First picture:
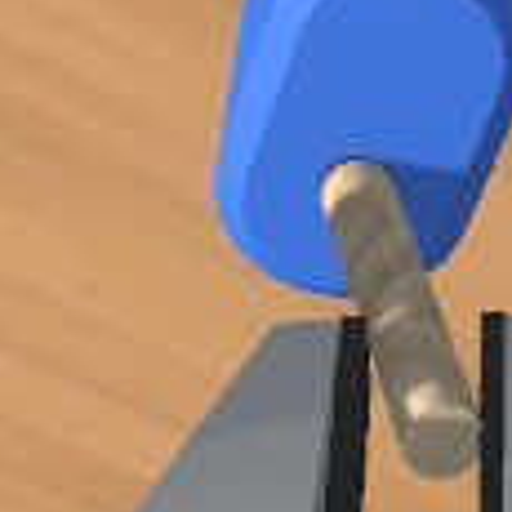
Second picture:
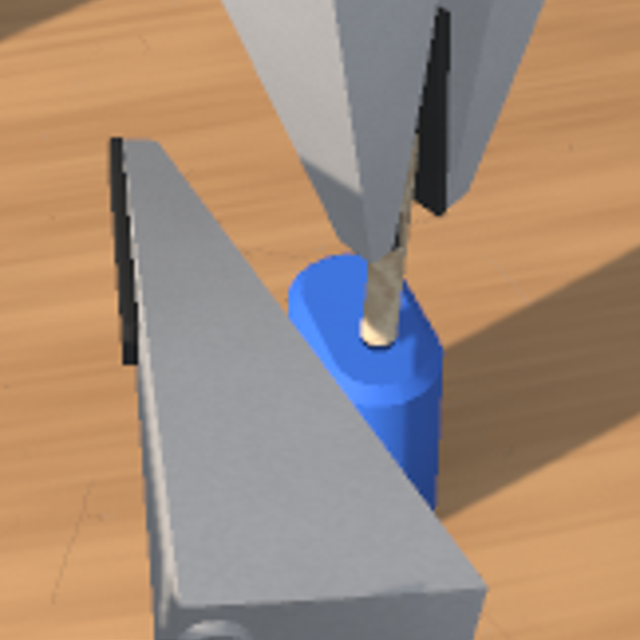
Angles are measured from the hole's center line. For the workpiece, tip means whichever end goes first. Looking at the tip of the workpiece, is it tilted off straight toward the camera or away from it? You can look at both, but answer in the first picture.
Away
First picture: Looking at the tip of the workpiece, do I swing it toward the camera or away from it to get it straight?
Toward
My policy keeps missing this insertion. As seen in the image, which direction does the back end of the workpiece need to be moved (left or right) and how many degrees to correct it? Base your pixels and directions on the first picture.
Left, 11 degrees
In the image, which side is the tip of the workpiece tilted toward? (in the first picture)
Left
